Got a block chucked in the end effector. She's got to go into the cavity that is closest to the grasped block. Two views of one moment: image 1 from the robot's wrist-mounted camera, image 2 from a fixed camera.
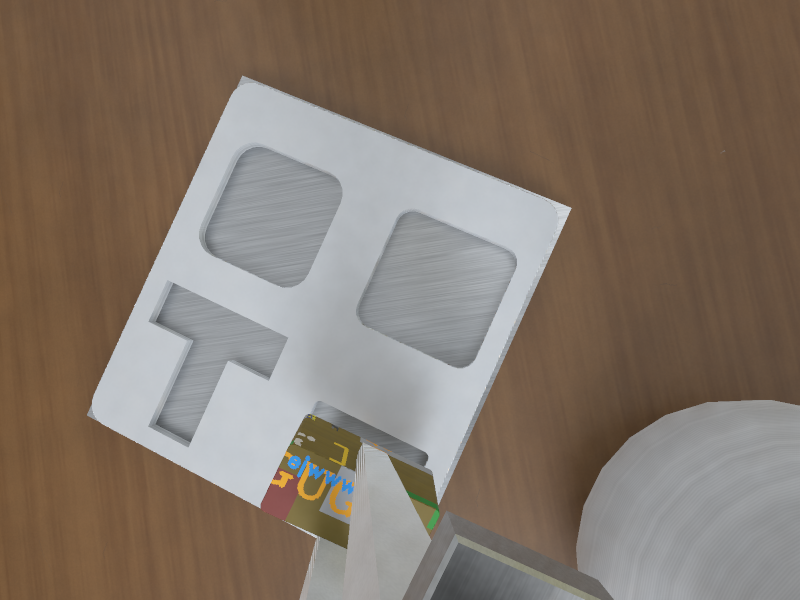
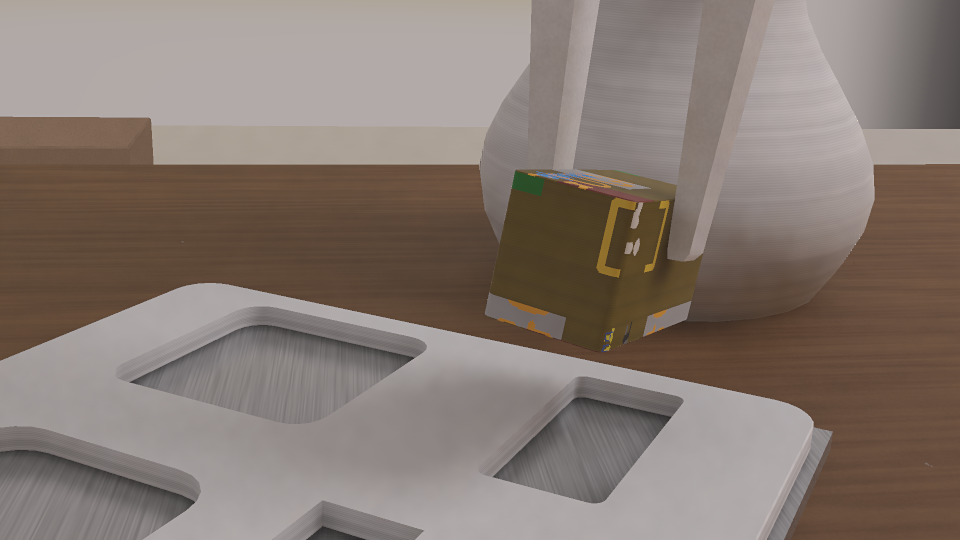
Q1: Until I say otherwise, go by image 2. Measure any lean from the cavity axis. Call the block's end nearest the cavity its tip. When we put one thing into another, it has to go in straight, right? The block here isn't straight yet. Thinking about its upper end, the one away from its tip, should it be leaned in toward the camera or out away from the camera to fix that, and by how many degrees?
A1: In toward the camera, 8 degrees.

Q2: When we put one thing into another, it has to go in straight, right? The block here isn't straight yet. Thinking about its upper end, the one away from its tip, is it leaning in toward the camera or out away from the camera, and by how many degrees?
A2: Out away from the camera, 8 degrees.

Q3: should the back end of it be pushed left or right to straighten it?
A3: left

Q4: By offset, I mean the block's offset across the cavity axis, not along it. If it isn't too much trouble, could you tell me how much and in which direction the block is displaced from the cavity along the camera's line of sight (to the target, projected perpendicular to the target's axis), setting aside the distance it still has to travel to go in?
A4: 3 mm away from the camera

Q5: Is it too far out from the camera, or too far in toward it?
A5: Too far out from the camera, 3 mm.

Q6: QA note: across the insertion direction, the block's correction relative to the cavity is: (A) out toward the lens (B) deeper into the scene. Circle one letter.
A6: A
